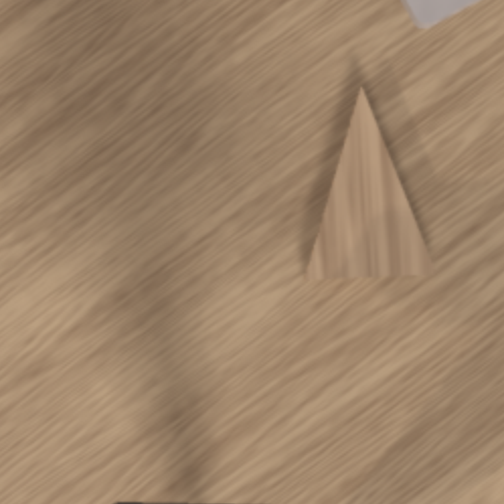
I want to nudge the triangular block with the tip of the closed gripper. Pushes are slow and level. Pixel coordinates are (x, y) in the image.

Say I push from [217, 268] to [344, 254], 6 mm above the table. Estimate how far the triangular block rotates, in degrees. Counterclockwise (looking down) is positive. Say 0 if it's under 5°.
21
